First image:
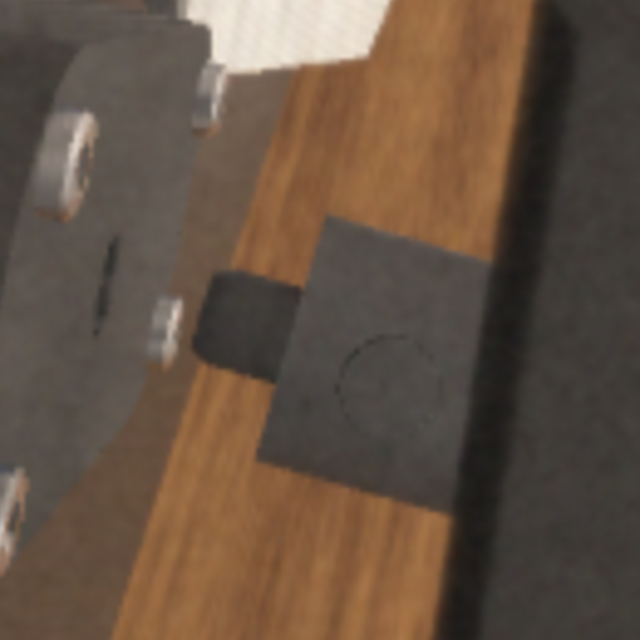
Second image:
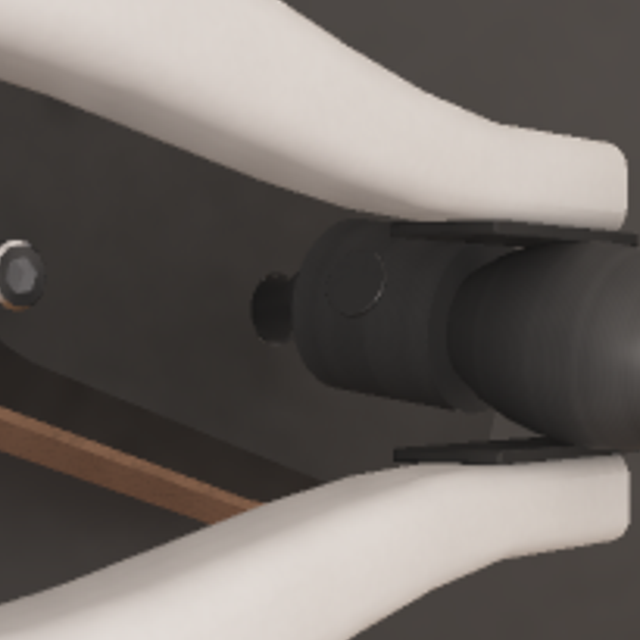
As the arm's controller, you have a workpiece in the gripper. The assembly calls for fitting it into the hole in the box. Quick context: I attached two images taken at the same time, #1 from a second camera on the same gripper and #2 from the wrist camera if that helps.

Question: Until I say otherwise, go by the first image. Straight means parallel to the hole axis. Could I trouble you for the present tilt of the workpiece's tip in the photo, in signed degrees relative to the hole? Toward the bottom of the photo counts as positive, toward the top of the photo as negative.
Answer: -5°

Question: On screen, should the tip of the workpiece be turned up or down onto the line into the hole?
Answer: down

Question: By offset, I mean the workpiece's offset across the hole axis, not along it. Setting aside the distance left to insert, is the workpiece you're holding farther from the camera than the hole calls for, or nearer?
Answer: Nearer

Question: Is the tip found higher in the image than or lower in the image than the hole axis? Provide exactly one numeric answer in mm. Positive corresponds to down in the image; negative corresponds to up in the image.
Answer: 0.6

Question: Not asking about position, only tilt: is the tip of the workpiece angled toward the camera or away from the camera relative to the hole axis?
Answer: toward
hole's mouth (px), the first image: (107, 282)
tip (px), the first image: (202, 311)
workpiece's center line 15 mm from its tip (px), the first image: (451, 382)
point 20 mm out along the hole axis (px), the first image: (437, 347)
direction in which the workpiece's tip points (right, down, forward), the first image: [-0.96, -0.28, -0.05]
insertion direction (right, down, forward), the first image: [-0.98, -0.20, -0.02]
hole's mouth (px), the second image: (277, 309)
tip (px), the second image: (303, 295)
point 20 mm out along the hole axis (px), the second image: (460, 318)
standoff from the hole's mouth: 6.2 mm
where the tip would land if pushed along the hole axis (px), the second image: (247, 293)
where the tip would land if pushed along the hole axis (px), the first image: (96, 290)
